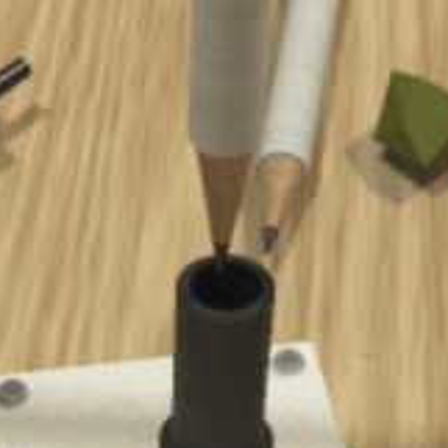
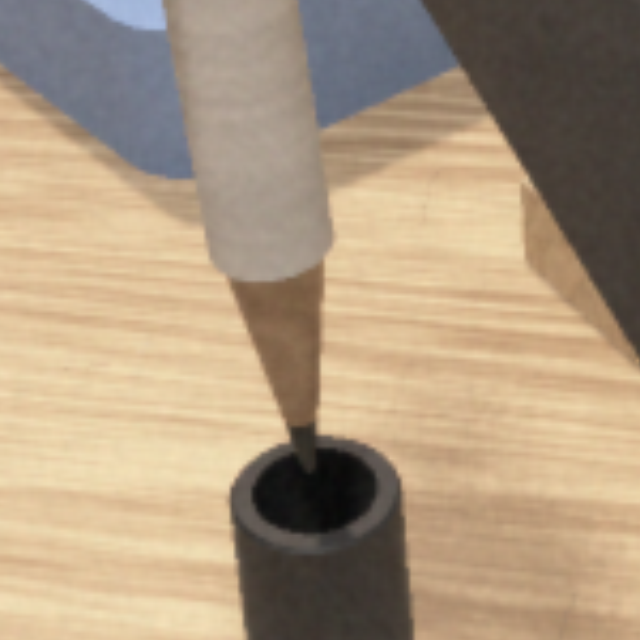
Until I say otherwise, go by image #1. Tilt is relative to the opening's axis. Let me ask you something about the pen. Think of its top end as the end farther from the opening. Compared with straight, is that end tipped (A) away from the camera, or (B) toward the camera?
A
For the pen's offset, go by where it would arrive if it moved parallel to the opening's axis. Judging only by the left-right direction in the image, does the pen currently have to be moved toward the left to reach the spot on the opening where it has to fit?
No
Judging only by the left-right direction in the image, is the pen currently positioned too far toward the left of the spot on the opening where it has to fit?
Yes
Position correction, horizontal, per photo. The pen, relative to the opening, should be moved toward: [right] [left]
Right
